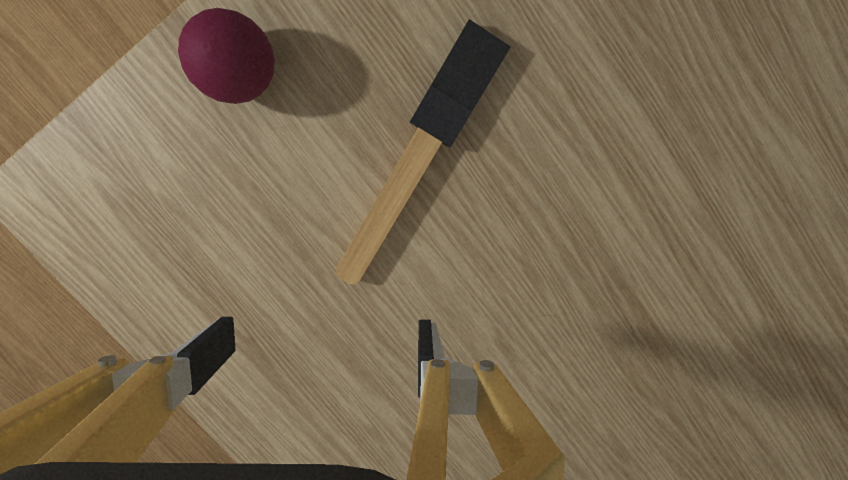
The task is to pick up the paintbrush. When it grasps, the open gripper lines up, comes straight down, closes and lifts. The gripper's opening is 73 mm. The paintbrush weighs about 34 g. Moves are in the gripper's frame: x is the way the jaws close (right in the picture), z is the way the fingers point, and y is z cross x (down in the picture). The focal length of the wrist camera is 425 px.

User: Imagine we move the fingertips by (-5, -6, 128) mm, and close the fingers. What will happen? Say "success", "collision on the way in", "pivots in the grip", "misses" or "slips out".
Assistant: success

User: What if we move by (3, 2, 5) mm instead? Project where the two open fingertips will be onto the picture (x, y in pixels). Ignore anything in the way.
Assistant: (248, 333) and (425, 336)

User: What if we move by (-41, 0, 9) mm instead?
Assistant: (146, 323) and (321, 325)

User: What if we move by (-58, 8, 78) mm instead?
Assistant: (192, 288) and (318, 290)

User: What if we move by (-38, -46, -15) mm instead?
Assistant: (93, 223) and (309, 227)

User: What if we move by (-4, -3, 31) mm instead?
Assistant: (253, 299) and (409, 301)

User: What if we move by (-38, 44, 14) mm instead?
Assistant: (170, 410) and (333, 412)

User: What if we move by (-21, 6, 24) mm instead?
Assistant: (212, 324) and (372, 326)
